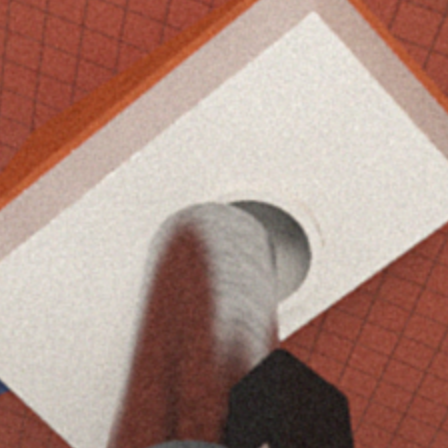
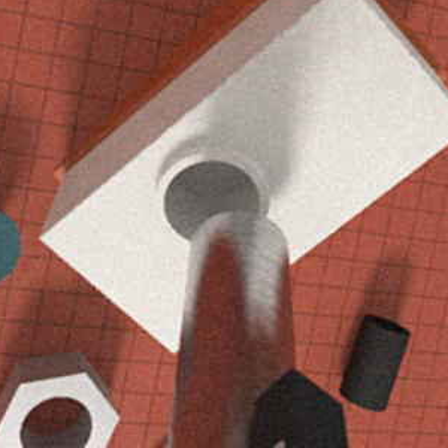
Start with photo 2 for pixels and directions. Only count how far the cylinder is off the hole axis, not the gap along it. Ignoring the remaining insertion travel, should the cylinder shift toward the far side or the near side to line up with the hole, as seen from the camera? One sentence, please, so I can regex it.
It should shift toward the near side.

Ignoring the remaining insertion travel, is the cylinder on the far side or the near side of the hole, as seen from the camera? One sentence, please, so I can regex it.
It is on the far side.

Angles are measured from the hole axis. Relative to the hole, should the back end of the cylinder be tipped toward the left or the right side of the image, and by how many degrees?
Toward the right side, 2 degrees

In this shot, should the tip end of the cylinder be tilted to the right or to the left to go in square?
It should be tilted to the left.

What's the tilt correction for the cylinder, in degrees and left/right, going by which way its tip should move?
2° left

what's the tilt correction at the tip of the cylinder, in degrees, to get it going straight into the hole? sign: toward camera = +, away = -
-5°

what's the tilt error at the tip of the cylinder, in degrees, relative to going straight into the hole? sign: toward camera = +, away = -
+5°

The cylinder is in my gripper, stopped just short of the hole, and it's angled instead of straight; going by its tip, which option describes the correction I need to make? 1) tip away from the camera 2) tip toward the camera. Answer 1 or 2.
1

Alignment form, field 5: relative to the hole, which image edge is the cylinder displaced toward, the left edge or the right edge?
Right edge

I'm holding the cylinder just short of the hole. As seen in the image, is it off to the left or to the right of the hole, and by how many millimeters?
To the right, 6.8 mm

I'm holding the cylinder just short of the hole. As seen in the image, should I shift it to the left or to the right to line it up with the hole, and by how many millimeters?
To the left, 6.8 mm
